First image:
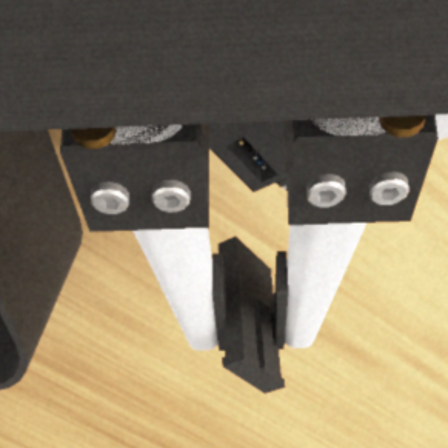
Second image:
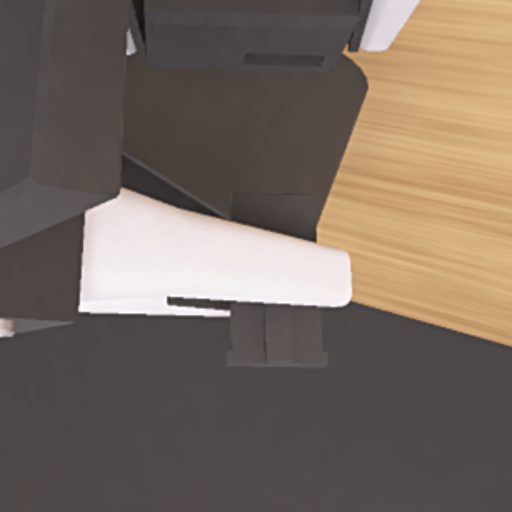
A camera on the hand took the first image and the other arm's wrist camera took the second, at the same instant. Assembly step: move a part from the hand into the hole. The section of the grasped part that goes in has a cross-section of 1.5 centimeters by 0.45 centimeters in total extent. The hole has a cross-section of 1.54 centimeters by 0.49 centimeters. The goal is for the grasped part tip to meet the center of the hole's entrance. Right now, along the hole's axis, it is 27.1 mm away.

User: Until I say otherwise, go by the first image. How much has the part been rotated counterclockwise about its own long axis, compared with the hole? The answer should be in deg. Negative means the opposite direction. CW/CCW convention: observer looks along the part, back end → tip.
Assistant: -1
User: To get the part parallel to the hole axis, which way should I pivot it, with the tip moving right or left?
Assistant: Right
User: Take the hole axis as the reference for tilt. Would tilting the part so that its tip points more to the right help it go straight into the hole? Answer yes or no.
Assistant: yes
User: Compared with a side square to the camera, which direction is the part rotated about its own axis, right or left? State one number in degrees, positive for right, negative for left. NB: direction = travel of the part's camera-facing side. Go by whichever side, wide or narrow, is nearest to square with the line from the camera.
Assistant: -29
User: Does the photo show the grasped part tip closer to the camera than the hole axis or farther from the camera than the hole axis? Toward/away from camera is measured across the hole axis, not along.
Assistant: Closer
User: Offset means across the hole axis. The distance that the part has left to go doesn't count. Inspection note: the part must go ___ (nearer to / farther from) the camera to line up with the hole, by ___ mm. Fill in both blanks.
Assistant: Farther from, 2 mm
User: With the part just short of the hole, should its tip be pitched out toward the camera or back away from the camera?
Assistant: Out toward the camera
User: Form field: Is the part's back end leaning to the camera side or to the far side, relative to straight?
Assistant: The back end leans 2° to the camera side.
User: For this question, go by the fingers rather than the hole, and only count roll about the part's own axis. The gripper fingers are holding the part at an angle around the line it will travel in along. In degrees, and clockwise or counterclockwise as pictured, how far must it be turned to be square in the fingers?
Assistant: 31 degrees, clockwise
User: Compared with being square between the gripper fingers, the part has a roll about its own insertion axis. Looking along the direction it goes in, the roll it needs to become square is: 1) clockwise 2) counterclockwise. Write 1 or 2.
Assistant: 1
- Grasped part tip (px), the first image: (245, 255)
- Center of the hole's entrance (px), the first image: (253, 160)
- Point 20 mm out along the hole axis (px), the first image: (254, 233)
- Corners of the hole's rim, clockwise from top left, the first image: (225, 145), (243, 136), (278, 175), (261, 182)
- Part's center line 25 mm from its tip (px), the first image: (253, 357)
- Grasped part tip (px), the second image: (271, 196)
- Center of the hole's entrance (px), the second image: (283, 60)
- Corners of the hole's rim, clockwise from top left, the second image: (245, 53), (325, 55), (320, 66), (242, 64)
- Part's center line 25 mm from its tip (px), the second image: (275, 337)
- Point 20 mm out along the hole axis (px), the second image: (286, 158)
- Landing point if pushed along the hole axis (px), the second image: (268, 61)
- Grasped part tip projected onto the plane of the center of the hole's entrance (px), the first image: (243, 155)
